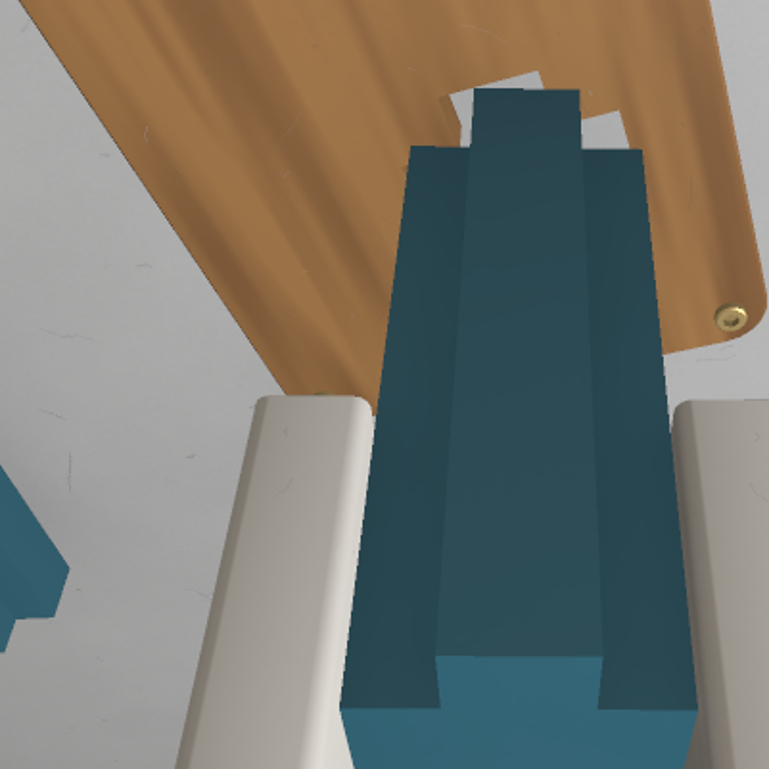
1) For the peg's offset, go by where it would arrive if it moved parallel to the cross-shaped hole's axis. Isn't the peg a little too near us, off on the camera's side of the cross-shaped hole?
Yes
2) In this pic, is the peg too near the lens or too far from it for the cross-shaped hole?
Too near
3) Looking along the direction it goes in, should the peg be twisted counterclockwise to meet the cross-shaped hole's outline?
Yes.
